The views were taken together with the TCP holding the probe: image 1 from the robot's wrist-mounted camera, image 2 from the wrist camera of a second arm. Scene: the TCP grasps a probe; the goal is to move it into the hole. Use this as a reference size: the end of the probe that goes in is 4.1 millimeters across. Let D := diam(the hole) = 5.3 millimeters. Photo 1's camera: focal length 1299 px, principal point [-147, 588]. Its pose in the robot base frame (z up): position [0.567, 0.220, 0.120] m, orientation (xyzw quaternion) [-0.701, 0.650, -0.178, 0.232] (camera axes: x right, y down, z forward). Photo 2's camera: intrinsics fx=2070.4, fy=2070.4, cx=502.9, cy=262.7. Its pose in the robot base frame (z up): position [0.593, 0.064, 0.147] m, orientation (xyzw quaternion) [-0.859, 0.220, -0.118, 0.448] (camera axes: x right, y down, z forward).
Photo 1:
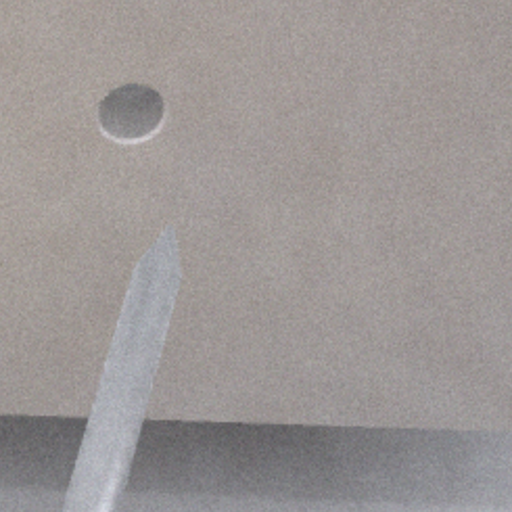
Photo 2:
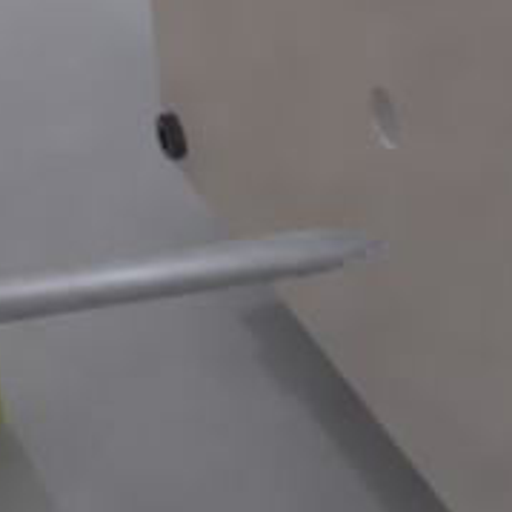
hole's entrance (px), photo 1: [131, 114]
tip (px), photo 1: [170, 227]
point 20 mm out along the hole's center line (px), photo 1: [138, 283]
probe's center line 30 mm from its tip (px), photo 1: [97, 484]
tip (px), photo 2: [389, 240]
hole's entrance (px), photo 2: [383, 116]
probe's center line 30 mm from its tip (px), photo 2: [54, 291]
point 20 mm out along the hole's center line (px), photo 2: [173, 173]
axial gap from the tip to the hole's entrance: 1.9 mm
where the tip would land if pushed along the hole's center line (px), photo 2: [408, 235]
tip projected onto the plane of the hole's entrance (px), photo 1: [169, 213]
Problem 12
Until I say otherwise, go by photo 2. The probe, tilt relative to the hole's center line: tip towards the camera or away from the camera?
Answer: towards
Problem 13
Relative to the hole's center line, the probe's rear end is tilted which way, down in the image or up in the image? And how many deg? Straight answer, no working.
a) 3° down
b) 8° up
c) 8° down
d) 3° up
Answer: b
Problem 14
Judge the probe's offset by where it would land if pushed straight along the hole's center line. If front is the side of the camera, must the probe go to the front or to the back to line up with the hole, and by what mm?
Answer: To the front, 2.1 mm.
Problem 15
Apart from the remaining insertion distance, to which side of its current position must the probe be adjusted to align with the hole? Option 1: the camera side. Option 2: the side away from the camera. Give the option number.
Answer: 1
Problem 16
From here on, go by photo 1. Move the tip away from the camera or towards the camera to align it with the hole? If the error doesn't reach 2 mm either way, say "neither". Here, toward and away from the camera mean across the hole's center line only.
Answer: towards
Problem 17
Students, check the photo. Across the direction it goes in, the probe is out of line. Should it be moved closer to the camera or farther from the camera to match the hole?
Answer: Closer
